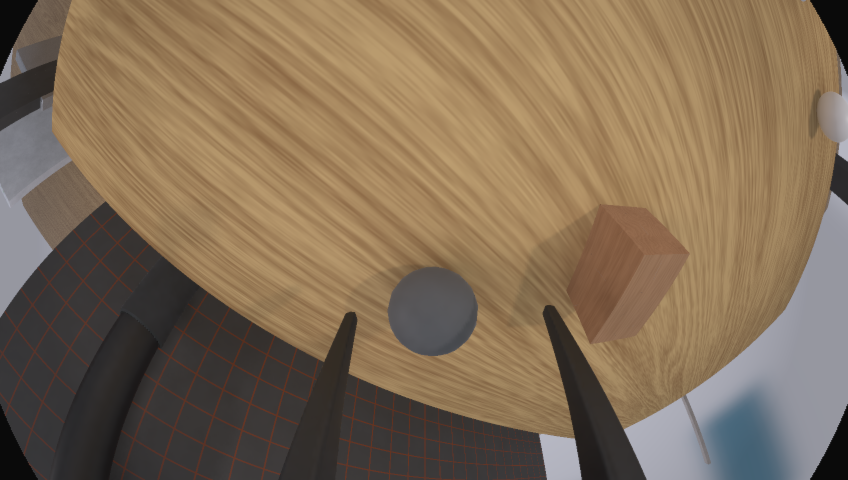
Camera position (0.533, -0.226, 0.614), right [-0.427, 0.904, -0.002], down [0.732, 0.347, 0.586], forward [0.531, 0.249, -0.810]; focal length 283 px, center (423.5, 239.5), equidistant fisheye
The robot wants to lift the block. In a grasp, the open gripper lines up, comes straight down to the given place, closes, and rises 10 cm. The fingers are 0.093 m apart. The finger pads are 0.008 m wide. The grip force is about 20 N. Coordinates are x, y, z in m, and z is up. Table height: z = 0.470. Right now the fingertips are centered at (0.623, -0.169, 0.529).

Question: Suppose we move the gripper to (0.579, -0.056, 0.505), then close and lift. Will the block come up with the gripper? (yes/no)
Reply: yes

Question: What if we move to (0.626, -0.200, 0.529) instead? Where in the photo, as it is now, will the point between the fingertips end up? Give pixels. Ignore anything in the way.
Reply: (387, 300)

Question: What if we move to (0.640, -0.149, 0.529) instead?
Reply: (468, 342)

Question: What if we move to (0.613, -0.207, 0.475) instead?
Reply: (395, 210)

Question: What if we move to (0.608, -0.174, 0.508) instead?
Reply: (456, 262)

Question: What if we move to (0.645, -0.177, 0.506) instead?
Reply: (419, 303)

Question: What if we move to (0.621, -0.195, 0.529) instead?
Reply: (402, 297)

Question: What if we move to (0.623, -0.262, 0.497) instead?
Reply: (286, 211)

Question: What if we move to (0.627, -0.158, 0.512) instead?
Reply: (464, 301)
